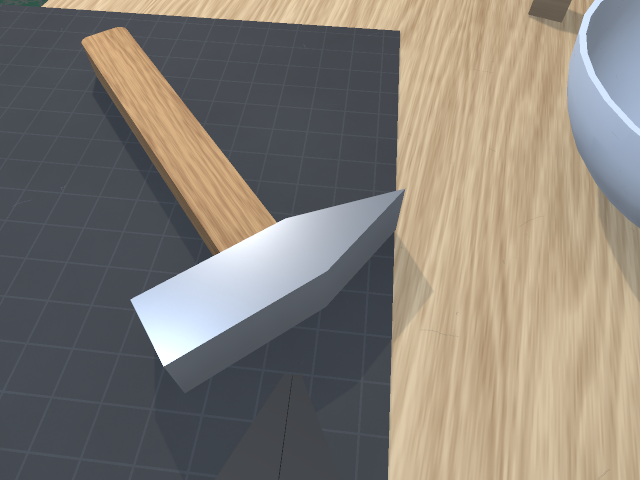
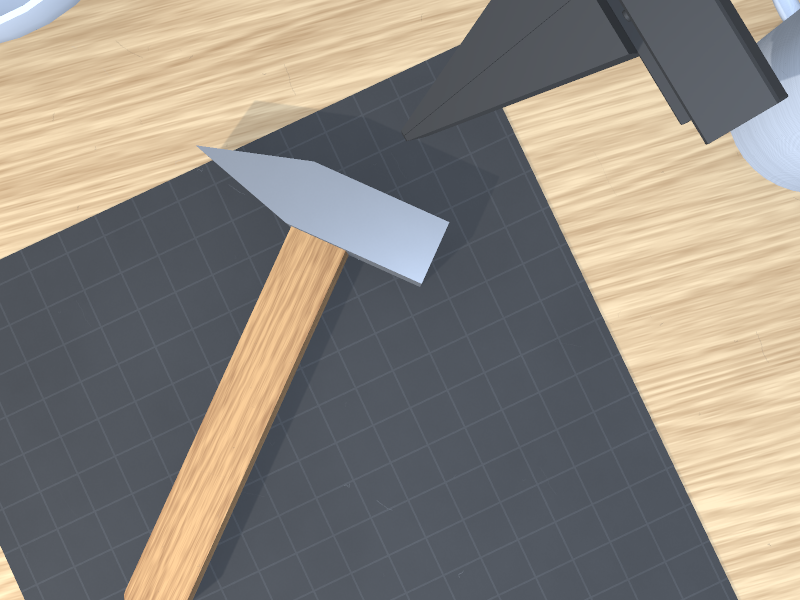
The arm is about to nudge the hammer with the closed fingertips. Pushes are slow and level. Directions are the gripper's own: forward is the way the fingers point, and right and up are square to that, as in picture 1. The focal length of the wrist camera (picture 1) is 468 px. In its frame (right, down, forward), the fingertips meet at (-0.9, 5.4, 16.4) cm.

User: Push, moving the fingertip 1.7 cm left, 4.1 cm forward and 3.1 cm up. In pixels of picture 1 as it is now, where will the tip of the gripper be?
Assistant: (258, 266)

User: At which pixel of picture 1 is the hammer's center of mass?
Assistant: (255, 268)

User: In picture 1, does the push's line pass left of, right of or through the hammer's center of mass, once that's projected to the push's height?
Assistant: Through it

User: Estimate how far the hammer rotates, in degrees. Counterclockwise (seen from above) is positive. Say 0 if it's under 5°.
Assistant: 0

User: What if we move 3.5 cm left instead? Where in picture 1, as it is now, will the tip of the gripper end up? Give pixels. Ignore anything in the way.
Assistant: (193, 391)

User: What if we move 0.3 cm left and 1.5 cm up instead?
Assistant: (284, 355)

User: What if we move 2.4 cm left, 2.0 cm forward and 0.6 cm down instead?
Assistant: (236, 373)
